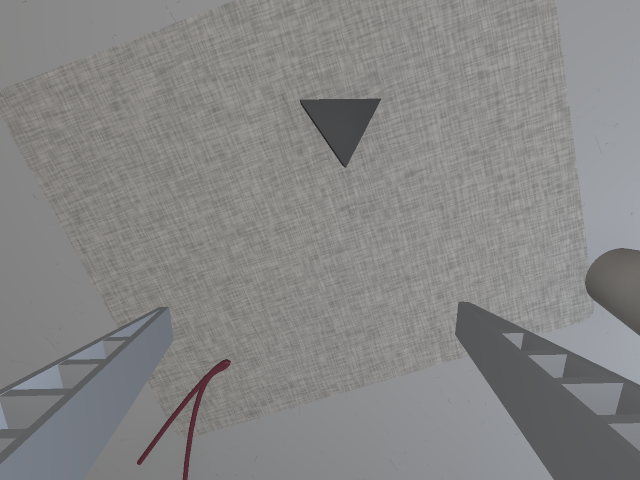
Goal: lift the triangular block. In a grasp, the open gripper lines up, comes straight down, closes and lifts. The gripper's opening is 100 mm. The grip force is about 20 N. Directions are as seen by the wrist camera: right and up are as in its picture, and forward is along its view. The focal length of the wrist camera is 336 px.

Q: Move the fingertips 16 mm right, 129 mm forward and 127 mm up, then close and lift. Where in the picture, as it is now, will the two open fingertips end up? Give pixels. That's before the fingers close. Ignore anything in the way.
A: (271, 106) and (407, 105)

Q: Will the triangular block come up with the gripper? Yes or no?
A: Yes
